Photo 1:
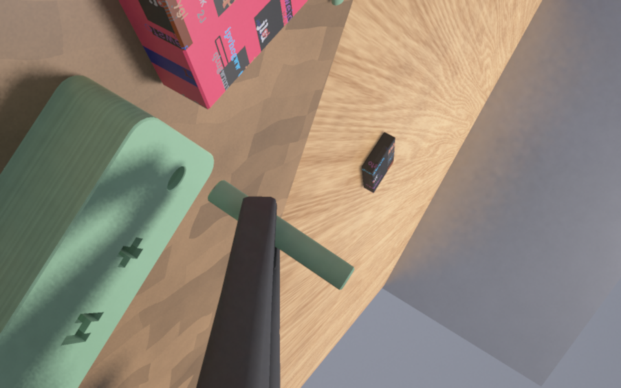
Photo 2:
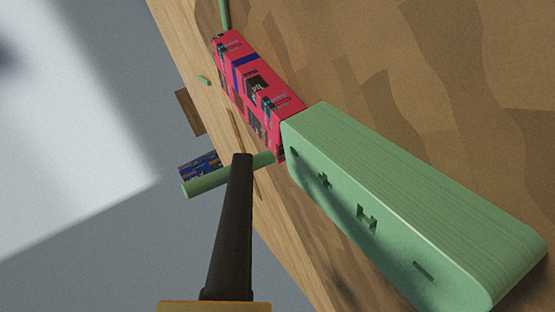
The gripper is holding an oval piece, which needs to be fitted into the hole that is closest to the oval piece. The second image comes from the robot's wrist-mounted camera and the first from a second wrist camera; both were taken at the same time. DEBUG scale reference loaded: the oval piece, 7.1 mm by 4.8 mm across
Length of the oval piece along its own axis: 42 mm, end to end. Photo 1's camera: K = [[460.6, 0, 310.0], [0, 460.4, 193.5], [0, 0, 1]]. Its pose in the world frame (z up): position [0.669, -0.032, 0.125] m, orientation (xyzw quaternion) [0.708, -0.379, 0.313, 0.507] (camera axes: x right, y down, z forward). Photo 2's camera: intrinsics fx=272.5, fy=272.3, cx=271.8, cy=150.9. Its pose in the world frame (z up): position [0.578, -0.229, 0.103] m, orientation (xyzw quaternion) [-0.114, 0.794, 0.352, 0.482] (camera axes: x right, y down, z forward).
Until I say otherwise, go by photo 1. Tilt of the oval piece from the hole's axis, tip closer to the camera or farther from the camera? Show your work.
If it were straight, the oval piece would be seen about 63° from end-on
It's seen about 73° from end-on
Its back end leans 73 - 63 = 10° farther from the camera, so its tip points closer to the camera
=> Closer
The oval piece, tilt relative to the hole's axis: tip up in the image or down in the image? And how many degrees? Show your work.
Tip at (215, 189)
30 mm back along its center line: (308, 252)
If it were straight, that would be at (308, 247)
The difference has a component of 4.1 px down in the image
At about 4.0 px/mm, that's 4.1 / 4.0 = 1.0 mm
Its back end leans asin(1.0 / 30) = 2° that way, so its tip points up in the image
=> 2° up
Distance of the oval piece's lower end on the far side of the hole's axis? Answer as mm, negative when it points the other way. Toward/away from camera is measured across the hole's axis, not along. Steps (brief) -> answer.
Photo 1: tip at (215, 189), hole at (176, 178)
Photo 2: tip at (272, 155), hole at (294, 152)
Let g be the gap along the axis, d the offset away from photo 1's camera, and s the offset downward in photo 1
s ≈ -3.0 mm
In photo 1 it looks 9.6 mm out along the axis: 0.85 g + 0.52 d + 0.01 s = 9.6
In photo 2 it looks 9.6 mm out along the axis: 0.94 g - 0.27 d - 0.23 s = 9.6
Solving: g = 10.1 mm, d = 2.1 mm
=> 2.1
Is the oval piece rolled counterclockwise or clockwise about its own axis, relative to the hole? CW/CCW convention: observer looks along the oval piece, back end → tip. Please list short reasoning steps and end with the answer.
Across its tip, its midline runs from (207, 197) to (222, 181)
Matched to the hole, that would run from (208, 198) to (221, 179)
So it's rolled about 21° clockwise
=> Clockwise
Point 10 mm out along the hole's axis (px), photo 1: (205, 196)
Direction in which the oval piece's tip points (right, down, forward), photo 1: [-0.83, -0.54, 0.13]
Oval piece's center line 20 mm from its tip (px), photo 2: (233, 171)
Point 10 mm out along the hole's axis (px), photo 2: (276, 161)
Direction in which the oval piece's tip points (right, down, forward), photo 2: [0.84, -0.34, 0.43]
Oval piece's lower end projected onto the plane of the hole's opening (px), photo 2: (290, 145)
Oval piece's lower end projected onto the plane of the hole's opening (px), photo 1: (186, 171)
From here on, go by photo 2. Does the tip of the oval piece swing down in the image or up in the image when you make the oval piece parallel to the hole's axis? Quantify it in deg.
5° up
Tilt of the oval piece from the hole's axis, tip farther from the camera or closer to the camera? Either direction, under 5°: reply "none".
Farther
